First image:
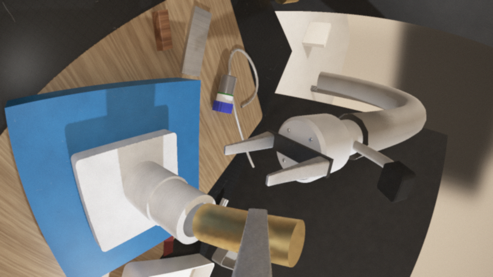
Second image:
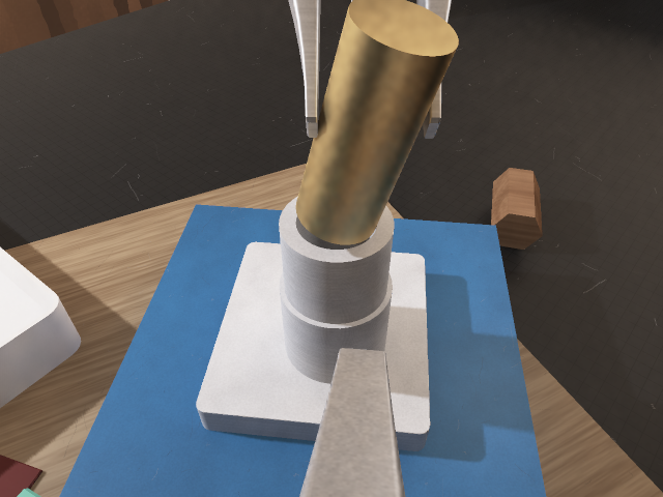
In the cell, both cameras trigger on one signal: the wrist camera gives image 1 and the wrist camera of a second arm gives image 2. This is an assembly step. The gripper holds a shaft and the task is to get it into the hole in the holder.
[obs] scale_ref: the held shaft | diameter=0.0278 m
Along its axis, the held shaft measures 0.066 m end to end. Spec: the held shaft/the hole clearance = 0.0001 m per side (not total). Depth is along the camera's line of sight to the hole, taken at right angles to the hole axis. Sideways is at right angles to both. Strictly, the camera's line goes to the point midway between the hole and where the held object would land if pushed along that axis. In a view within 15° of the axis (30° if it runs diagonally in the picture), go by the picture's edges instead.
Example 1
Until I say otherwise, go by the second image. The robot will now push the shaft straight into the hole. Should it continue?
No. Tilt the shaft's back end 13.7 deg left and 5.1 deg away from the camera, pivoting on its tip. Move the shaft 2.5 mm away from the camera. Then guide it straight in.
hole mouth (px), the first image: (197, 220)
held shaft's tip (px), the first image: (206, 222)
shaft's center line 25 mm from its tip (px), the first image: (235, 230)
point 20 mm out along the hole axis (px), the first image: (219, 233)
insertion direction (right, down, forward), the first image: [-0.82, -0.25, 0.51]
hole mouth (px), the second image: (336, 221)
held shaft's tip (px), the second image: (336, 212)
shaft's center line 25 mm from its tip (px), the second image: (357, 155)
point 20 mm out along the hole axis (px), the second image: (337, 173)
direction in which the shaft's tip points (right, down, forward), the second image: [-0.24, 0.64, 0.73]
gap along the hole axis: 5.9 mm
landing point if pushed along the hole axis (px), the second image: (336, 226)
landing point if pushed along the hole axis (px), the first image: (200, 218)

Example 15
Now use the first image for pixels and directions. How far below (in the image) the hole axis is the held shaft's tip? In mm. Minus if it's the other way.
-2.1

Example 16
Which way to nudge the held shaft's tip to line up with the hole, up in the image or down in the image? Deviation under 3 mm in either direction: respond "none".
none

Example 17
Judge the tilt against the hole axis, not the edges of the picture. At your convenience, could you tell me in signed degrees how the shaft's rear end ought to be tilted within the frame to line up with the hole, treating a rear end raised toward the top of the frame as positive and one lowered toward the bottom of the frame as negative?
-11.8°

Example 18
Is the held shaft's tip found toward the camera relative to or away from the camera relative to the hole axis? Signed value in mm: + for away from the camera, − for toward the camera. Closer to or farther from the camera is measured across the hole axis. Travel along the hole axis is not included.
1.4
